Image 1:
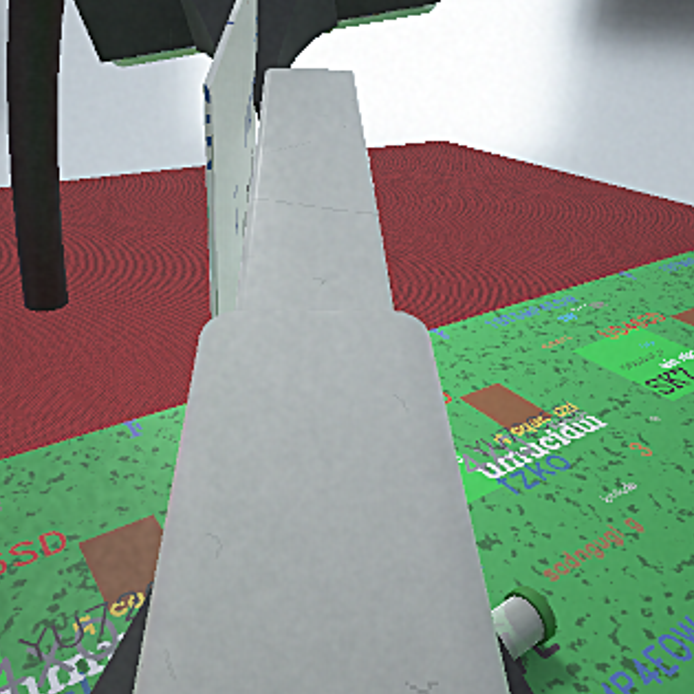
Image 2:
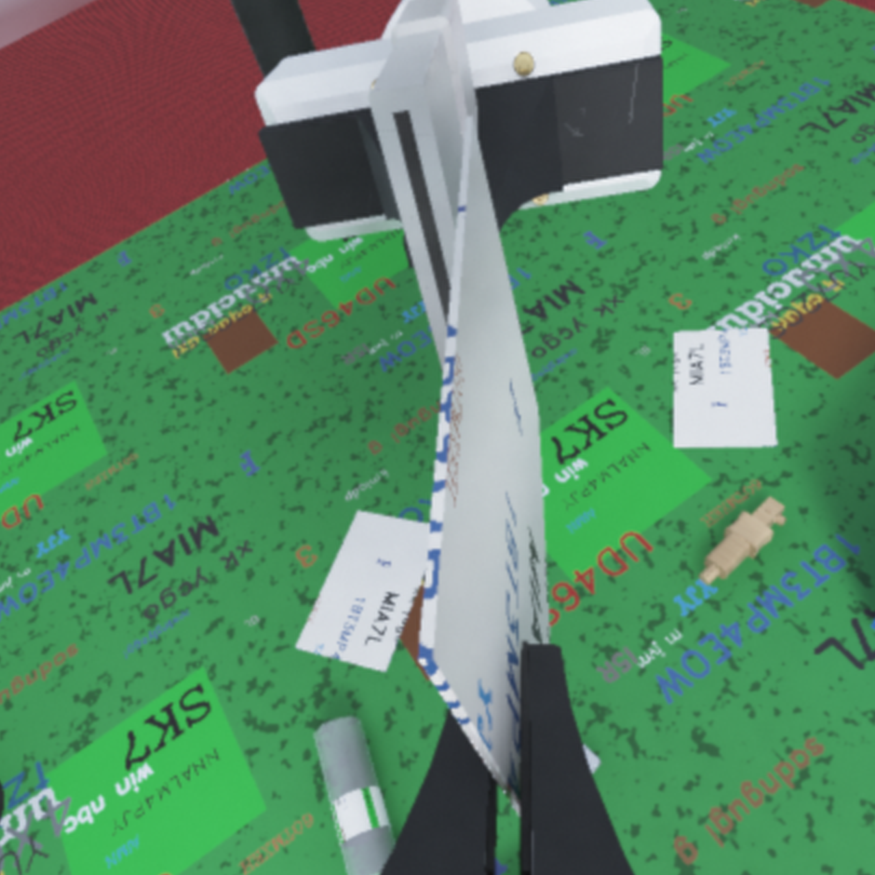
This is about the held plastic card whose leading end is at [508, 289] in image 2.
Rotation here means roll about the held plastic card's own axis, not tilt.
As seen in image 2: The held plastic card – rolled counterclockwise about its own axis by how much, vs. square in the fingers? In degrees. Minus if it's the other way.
+13
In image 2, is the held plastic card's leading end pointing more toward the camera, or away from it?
away
